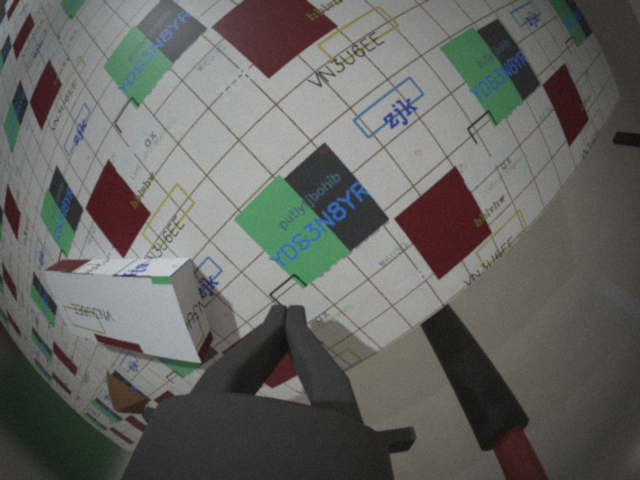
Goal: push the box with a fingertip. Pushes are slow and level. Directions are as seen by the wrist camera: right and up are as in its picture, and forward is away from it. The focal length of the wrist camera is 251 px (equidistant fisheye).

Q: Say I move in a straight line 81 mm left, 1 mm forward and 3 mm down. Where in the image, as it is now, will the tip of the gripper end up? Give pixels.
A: (166, 316)

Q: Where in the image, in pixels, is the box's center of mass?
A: (112, 304)

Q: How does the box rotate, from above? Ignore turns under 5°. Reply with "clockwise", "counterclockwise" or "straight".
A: straight

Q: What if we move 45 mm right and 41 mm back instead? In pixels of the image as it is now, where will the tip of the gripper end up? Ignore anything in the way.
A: (387, 351)

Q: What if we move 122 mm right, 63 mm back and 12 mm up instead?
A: (558, 315)
